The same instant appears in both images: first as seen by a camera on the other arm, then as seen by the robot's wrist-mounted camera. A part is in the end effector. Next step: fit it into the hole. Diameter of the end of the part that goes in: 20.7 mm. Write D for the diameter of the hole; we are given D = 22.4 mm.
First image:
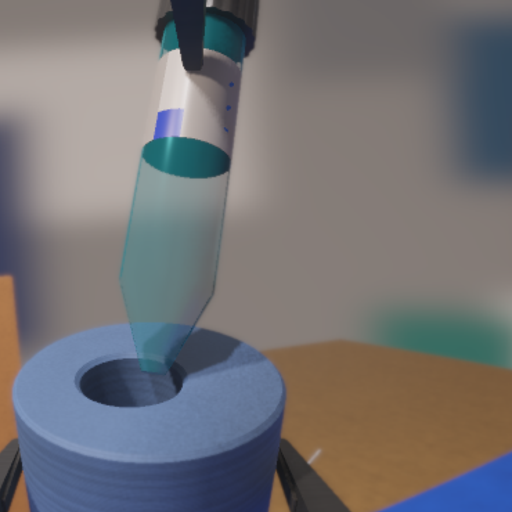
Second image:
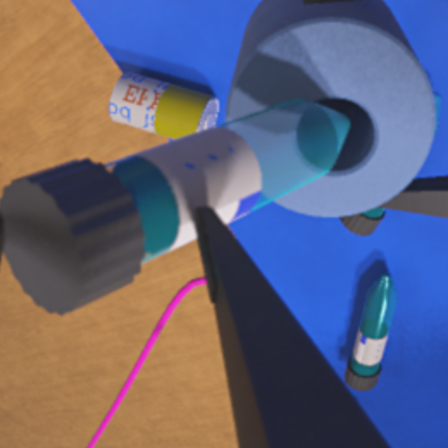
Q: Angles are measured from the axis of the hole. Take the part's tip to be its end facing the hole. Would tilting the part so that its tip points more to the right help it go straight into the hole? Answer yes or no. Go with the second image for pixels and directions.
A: no
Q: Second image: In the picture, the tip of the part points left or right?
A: right
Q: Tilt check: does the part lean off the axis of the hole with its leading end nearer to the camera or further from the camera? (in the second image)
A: Further
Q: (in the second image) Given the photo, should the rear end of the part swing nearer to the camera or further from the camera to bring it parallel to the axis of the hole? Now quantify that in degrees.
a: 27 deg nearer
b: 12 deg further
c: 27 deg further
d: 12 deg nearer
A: b
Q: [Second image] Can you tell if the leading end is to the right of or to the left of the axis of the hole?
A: Right
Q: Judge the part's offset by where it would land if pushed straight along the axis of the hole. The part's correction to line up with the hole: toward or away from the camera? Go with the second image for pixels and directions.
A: Away
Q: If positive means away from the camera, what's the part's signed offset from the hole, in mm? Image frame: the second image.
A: -4.7 mm
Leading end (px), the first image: (153, 373)
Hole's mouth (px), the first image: (131, 377)
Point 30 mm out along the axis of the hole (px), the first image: (129, 241)
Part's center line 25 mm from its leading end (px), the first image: (170, 259)
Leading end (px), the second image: (341, 123)
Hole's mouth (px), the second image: (335, 136)
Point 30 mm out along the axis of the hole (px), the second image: (341, 186)
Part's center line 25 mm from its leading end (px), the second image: (289, 145)
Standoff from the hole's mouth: 2.1 mm
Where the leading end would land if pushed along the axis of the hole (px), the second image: (341, 120)
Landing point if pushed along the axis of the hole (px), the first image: (153, 381)
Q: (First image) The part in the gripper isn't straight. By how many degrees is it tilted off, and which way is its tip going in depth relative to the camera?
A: 34°, tip toward the camera
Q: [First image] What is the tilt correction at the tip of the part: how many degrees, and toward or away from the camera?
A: 34° away from the camera
